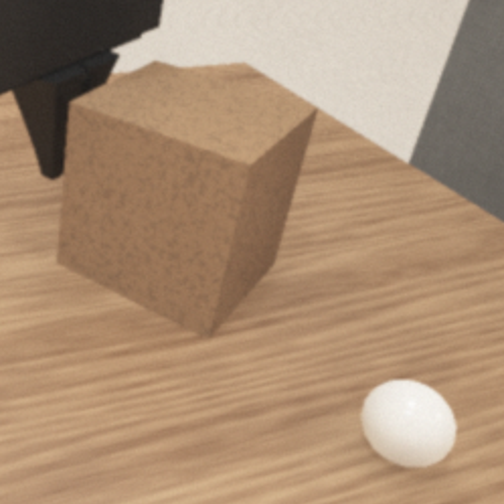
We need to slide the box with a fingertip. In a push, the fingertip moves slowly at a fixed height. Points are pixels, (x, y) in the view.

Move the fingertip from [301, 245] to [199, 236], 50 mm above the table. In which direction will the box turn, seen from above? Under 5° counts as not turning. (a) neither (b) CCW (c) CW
c
